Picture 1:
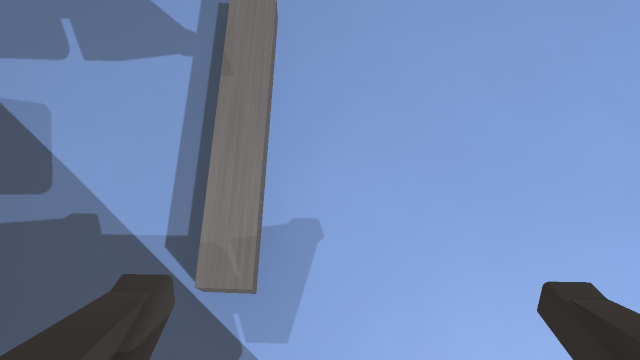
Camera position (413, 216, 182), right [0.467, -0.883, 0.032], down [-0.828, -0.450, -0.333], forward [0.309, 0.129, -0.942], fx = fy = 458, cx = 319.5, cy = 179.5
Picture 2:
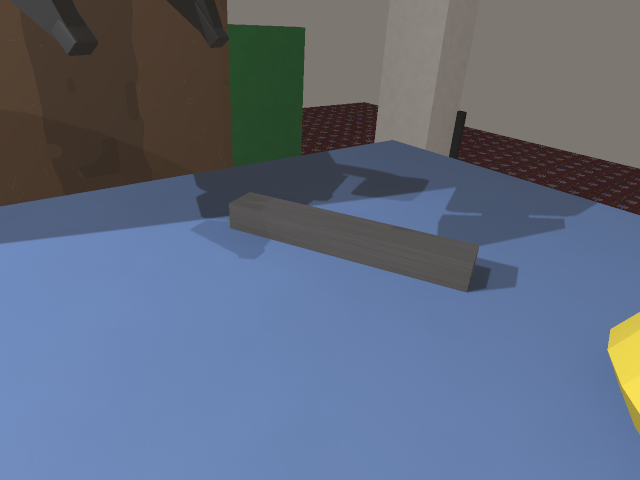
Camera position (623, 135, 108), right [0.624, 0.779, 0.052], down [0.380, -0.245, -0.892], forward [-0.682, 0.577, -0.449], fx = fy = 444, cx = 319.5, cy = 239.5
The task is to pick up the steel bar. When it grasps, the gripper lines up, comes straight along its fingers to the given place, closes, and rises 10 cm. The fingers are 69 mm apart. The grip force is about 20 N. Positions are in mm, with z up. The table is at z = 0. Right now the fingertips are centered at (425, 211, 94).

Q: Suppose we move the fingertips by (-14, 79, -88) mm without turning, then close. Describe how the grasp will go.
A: A finger hits the steel bar on the way in.

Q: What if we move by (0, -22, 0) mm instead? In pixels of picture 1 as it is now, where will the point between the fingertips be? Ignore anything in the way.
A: (464, 348)

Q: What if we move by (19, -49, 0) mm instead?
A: (633, 328)
